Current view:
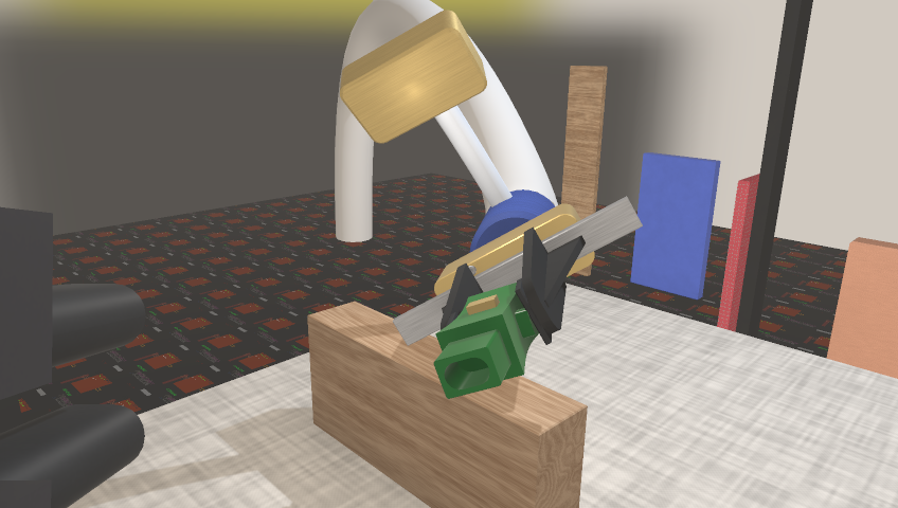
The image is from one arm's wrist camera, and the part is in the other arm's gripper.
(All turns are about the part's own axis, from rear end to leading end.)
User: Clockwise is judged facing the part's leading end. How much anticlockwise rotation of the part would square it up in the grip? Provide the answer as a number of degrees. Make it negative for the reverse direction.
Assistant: 9.4
